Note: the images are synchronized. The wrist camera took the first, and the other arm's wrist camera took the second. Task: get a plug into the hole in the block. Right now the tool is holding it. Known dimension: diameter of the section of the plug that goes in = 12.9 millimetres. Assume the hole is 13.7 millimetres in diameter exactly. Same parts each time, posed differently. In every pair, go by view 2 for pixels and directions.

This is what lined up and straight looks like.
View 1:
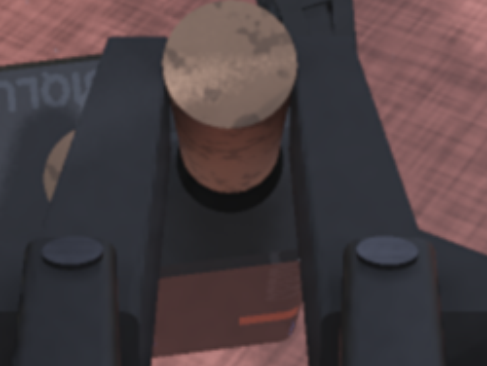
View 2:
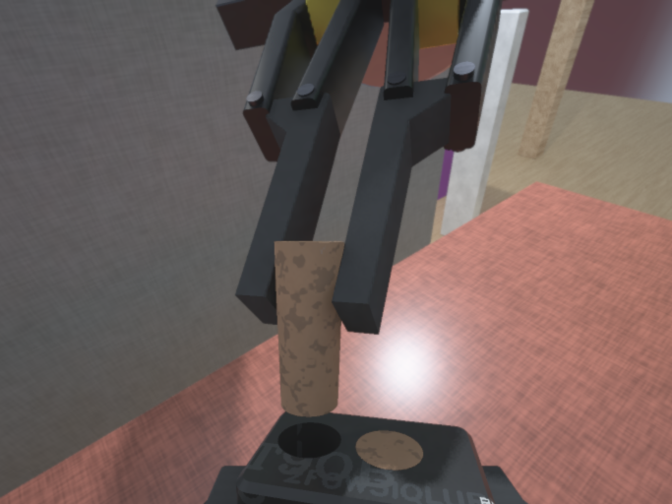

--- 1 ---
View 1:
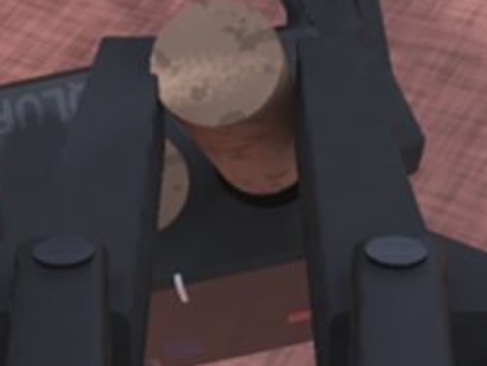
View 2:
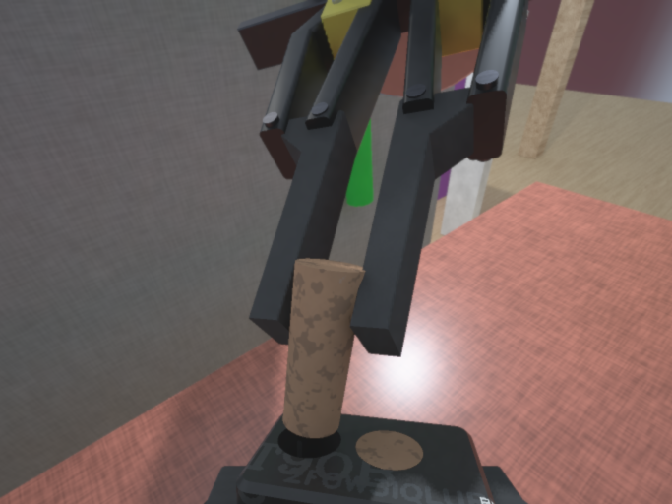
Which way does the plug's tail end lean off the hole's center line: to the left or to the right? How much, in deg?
right, 6 degrees
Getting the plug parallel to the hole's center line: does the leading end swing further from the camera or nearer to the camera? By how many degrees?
nearer, 4 degrees
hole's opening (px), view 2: [309, 438]
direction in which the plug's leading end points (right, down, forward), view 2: [-0.12, 0.97, 0.23]

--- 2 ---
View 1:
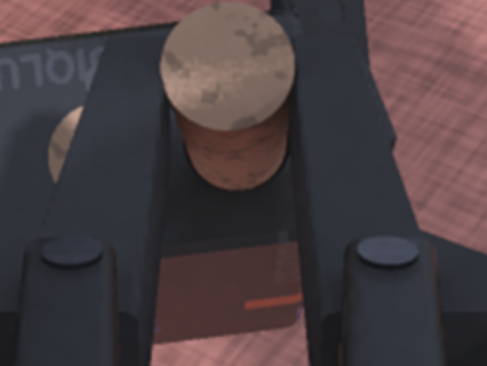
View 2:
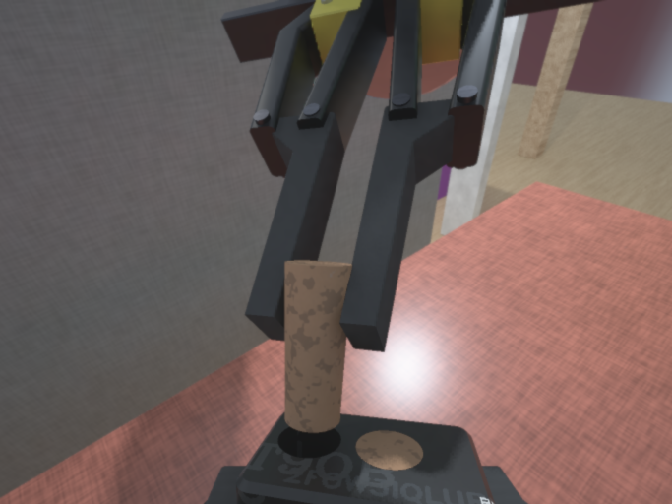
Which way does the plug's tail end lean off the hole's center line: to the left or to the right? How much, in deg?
right, 2 degrees
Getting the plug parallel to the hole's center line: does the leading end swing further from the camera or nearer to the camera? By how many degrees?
0 degrees
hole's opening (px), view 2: [309, 438]
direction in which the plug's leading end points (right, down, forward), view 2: [-0.04, 0.99, 0.17]

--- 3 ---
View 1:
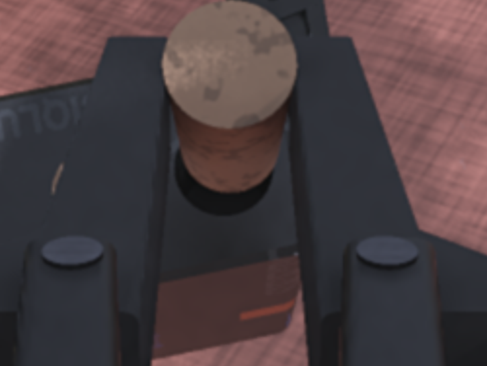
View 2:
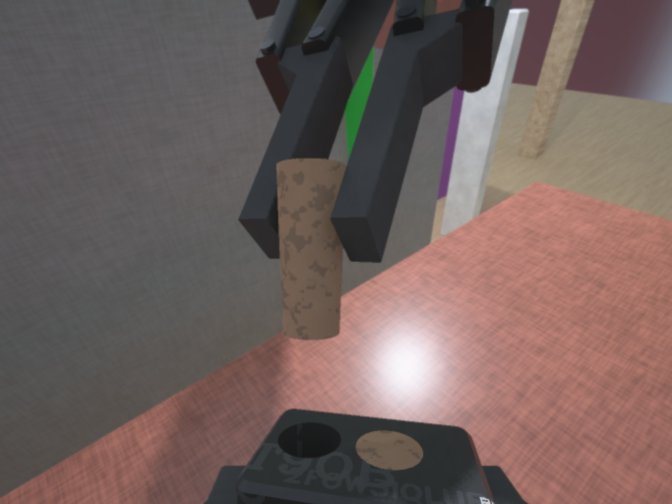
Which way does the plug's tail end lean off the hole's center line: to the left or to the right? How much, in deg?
0 degrees
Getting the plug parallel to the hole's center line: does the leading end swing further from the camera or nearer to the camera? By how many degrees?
0 degrees
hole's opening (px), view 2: [309, 438]
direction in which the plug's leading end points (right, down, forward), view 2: [-0.01, 0.99, 0.17]

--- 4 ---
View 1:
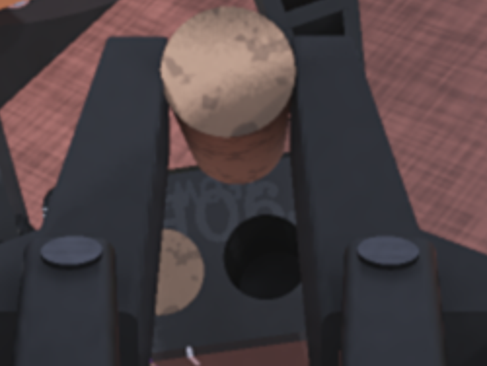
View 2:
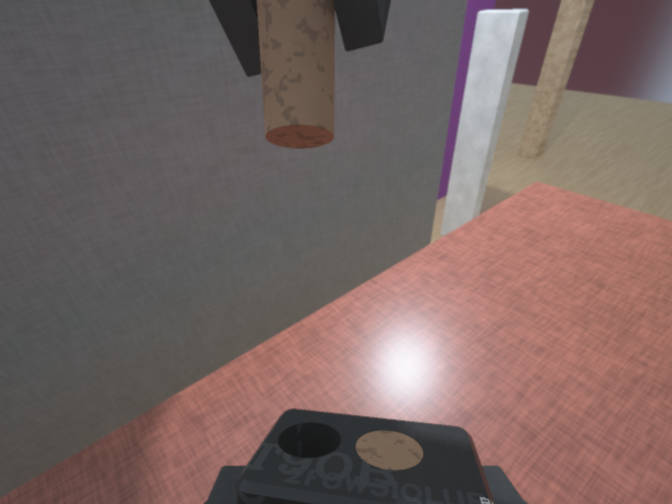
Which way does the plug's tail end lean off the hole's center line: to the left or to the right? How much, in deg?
left, 1 degree
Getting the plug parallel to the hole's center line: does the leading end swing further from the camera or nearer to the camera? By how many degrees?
further, 4 degrees
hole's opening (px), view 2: [309, 438]
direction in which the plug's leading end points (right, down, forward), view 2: [0.02, 0.99, 0.10]
